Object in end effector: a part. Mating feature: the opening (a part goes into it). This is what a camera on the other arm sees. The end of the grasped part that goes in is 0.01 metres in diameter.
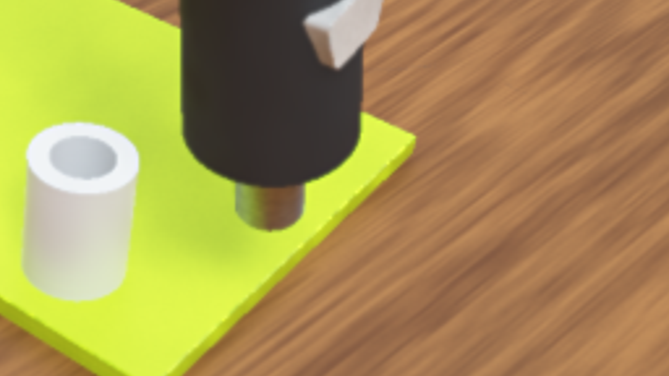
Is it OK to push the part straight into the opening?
No. Swing the part's tail end 7° right and 8° away from the camera, pivoting on its tip. Shift the part 28 mm left and 7 mm away from the camera. Then slide it straight in.
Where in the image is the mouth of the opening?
(83, 157)
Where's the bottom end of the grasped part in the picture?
(269, 207)
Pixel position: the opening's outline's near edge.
(78, 179)
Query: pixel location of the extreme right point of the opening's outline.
(117, 162)
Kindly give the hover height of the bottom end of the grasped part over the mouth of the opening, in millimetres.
1
